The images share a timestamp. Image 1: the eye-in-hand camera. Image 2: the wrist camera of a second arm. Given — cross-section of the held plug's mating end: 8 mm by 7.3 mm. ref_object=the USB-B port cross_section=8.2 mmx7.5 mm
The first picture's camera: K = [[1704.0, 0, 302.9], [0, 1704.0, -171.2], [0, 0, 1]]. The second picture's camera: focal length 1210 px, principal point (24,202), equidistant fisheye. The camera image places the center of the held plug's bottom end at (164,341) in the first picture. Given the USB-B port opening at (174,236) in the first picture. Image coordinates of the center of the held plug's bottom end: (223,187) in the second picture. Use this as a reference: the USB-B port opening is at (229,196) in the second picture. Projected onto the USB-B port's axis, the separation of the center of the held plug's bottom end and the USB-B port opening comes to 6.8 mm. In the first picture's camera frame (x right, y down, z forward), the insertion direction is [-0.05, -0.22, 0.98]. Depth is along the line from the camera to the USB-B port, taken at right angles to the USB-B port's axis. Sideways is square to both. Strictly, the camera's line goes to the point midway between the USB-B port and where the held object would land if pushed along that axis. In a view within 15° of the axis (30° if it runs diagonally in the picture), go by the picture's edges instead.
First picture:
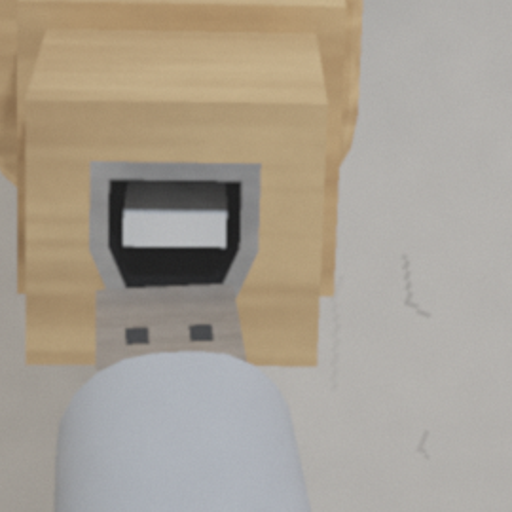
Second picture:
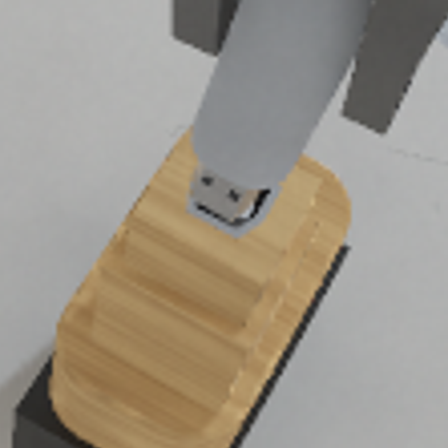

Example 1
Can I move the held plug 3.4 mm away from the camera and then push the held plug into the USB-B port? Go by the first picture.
No. That move goes the wrong way. Tilt the held plug's rear end 5° left, pivoting on its tip. Shift the held plug 3.4 mm toward the camera. Then guide it straight in.
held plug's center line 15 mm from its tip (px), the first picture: (178,494)
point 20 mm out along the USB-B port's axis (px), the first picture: (163,412)
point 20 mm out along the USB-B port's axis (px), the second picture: (258,107)
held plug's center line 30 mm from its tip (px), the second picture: (290,47)
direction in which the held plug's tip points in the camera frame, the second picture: [-0.08, 0.45, 0.89]
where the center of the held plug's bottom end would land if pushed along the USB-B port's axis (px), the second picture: (214,215)
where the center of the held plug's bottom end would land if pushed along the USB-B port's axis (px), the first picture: (167,286)
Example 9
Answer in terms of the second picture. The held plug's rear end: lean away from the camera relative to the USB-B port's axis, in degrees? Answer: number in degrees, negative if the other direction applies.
-1
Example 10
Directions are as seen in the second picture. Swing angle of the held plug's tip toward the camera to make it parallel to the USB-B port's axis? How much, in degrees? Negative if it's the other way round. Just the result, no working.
1
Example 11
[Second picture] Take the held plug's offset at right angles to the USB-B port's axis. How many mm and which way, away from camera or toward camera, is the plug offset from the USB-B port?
3.3 mm toward the camera.
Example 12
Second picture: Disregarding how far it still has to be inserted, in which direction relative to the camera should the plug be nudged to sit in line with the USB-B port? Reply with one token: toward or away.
away
